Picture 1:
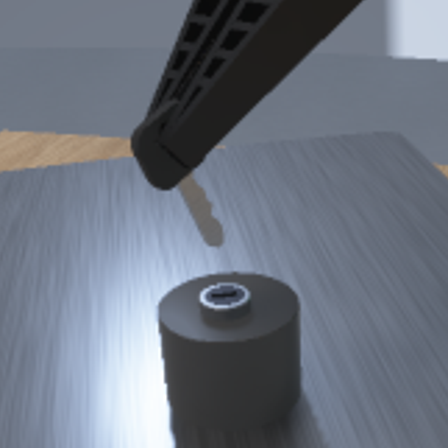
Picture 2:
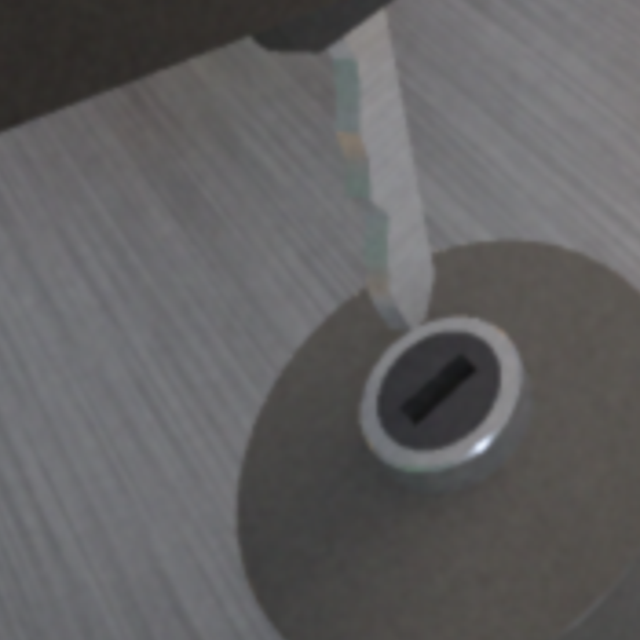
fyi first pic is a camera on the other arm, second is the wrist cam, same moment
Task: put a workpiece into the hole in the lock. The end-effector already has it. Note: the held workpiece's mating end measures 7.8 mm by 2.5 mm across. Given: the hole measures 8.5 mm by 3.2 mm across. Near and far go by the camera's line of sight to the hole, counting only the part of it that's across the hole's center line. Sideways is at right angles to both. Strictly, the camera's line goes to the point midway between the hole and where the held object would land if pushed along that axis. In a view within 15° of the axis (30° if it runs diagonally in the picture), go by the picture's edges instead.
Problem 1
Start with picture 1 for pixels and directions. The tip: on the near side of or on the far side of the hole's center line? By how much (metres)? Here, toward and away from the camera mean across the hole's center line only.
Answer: Far side, 0.0046 m

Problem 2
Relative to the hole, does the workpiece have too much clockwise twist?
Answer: No.

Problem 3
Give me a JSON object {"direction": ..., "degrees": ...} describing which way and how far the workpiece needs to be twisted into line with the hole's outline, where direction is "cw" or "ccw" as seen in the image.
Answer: {"direction": "cw", "degrees": 31}

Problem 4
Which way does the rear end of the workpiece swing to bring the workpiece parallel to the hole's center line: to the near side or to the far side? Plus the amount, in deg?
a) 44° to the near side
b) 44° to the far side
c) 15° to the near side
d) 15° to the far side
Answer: d

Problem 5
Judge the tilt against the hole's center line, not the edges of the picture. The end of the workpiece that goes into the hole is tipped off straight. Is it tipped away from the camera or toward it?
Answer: away

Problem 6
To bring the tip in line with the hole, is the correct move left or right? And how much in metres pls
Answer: Right, 0.0006 m

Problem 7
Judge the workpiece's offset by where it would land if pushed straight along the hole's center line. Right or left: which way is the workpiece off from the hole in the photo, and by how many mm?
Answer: Left, 0.6 mm

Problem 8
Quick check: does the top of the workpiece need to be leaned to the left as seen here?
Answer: No.

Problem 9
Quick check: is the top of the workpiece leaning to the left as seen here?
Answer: Yes.

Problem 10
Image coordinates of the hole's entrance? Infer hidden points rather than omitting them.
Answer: (224, 295)

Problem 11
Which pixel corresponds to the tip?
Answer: (219, 244)

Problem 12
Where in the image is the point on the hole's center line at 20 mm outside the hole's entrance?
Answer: (220, 241)

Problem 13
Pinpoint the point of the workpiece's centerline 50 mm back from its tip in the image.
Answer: (161, 126)

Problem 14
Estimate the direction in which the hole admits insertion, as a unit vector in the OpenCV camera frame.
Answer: [0.08, 0.90, 0.43]

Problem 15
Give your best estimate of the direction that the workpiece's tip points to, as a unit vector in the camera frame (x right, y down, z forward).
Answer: [0.37, 0.70, 0.61]

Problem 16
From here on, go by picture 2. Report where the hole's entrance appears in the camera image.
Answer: (438, 388)

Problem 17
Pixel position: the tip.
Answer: (407, 322)

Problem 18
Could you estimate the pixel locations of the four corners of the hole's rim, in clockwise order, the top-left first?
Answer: (399, 408), (461, 352), (478, 369), (415, 427)

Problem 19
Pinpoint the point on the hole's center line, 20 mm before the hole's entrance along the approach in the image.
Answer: (371, 278)

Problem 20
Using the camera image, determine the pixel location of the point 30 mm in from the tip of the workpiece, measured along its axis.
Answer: (350, 31)

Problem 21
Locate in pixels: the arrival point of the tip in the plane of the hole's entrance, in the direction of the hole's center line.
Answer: (464, 415)

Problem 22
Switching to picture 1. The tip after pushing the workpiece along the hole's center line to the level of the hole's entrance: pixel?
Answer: (222, 289)
